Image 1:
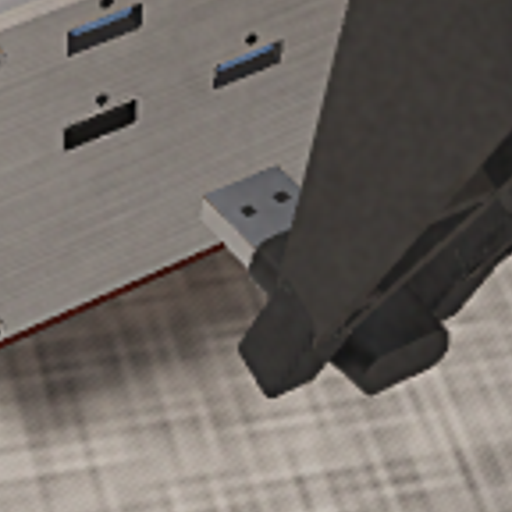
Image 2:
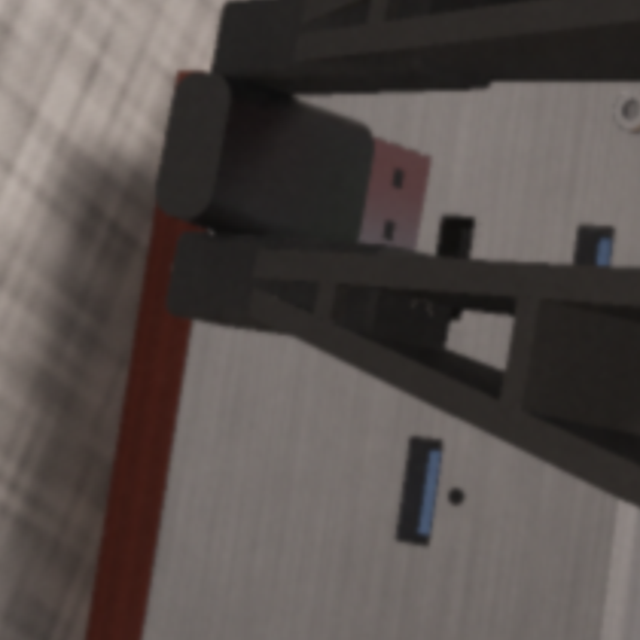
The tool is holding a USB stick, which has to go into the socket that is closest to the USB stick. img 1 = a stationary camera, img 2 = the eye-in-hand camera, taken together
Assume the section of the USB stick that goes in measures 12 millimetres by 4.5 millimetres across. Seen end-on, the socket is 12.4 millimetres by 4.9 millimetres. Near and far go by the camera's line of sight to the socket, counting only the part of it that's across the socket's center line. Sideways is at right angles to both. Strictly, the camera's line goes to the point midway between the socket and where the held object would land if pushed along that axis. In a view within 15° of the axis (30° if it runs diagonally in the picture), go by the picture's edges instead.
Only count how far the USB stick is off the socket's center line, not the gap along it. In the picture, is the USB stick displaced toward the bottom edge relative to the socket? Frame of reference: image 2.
No
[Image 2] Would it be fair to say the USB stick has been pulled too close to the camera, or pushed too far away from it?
pushed
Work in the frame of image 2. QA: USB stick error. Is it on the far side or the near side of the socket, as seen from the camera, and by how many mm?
Far side, 1 mm
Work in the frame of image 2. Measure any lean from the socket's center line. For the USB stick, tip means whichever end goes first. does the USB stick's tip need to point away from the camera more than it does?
no
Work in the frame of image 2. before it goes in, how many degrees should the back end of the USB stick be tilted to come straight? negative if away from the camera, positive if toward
-3°
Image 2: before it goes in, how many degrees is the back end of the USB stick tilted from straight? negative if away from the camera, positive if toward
+3°
